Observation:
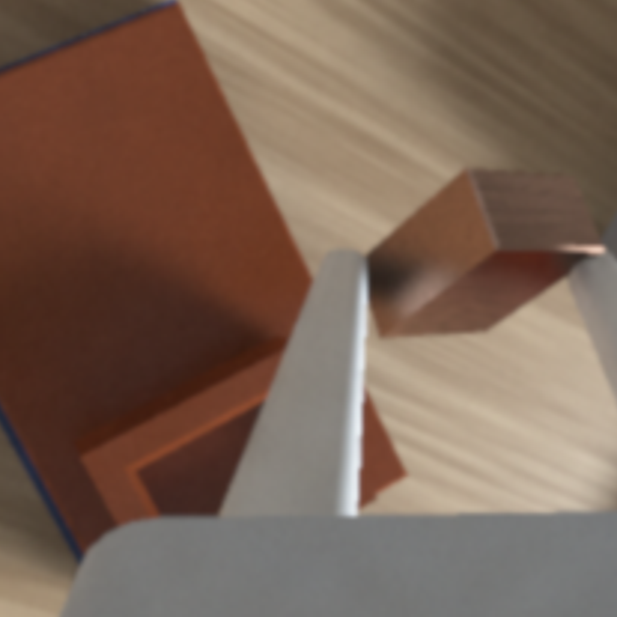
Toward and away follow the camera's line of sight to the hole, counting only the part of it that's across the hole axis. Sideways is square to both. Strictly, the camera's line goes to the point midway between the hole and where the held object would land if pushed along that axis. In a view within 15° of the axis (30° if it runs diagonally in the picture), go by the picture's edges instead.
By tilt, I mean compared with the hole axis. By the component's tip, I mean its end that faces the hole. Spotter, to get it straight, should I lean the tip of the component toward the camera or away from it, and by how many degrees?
Away from the camera, 7°
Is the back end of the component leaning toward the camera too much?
No
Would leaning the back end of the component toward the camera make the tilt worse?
No
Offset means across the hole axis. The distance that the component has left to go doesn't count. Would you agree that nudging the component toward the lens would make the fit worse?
No
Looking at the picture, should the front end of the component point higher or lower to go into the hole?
higher
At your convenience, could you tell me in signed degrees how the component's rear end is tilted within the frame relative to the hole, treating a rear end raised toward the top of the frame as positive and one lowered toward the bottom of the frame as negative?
+32°
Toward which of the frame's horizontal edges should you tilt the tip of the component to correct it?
Toward the top edge
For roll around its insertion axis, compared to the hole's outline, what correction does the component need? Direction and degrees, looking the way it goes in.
Counterclockwise 21°
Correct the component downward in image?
Yes
